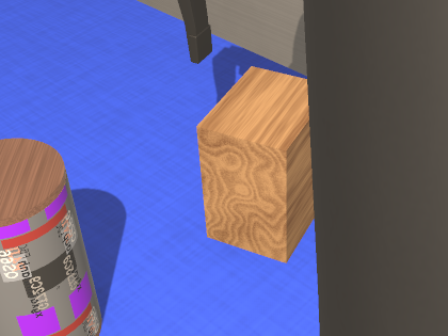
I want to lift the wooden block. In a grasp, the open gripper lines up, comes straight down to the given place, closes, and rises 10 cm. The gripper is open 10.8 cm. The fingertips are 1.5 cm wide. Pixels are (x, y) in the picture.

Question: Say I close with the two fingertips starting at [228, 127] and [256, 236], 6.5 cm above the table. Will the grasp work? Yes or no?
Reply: No
